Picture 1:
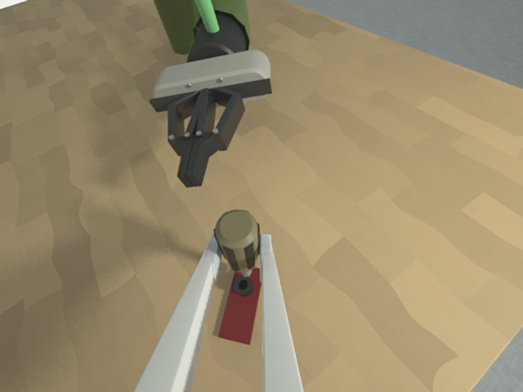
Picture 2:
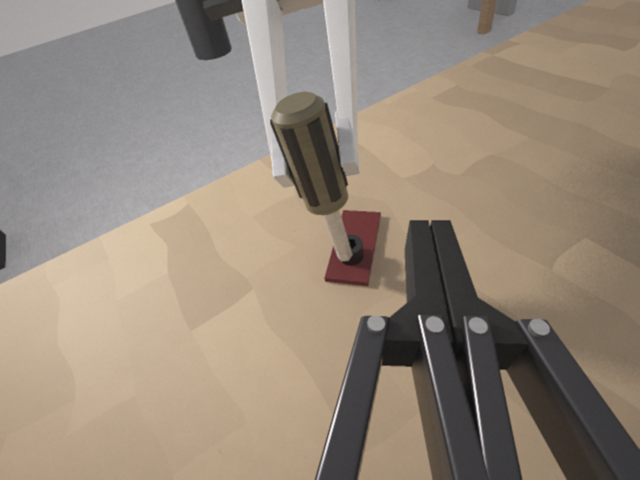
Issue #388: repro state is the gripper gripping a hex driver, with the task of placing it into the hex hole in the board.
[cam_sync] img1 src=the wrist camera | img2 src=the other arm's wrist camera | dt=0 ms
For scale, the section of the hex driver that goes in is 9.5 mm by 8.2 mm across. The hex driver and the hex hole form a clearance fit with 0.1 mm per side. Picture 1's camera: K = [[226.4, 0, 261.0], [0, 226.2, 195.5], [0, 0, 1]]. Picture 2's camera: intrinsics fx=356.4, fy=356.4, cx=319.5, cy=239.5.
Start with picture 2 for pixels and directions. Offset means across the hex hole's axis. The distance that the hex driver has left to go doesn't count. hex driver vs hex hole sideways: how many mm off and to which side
4.0 mm, left
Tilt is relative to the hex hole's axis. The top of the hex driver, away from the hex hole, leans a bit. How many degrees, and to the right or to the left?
6° to the left
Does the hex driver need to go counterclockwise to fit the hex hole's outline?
No
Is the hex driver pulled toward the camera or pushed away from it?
pulled
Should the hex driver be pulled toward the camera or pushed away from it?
pushed
